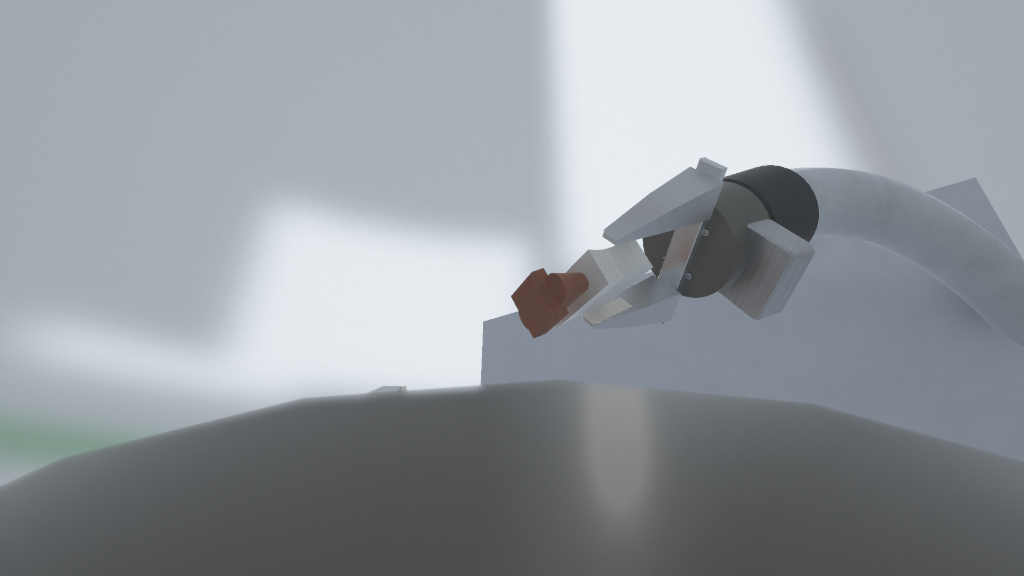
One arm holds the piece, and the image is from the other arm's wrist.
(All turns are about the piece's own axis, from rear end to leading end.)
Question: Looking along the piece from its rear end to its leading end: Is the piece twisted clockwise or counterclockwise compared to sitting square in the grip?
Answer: Counterclockwise

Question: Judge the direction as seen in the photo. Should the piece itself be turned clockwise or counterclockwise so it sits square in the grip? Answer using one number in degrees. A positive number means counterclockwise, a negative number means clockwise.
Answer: 28

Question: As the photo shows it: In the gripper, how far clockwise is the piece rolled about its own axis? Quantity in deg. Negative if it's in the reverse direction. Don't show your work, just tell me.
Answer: 28

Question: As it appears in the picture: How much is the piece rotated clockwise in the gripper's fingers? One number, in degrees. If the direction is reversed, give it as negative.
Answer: 28
